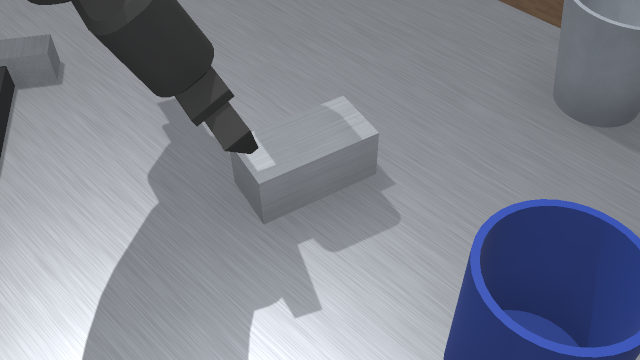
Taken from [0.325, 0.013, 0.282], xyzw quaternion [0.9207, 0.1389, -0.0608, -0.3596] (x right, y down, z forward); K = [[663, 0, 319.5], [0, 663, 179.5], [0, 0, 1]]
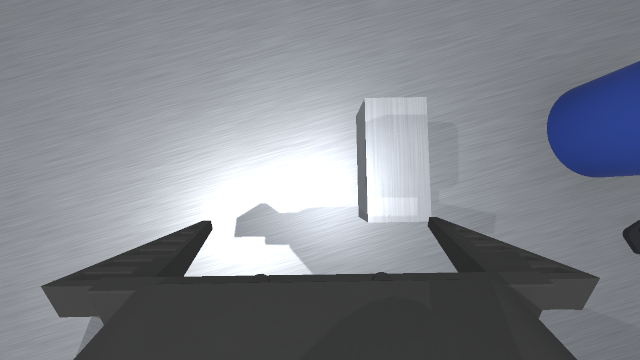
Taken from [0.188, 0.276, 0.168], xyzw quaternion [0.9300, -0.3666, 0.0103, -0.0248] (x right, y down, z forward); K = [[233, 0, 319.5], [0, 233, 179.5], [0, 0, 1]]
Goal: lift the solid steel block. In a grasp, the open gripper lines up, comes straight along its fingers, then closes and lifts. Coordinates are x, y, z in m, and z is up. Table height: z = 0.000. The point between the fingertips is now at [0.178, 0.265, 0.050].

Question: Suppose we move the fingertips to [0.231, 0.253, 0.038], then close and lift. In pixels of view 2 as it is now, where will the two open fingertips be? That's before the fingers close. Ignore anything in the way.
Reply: [306, 172] and [499, 170]

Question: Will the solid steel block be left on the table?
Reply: Yes.
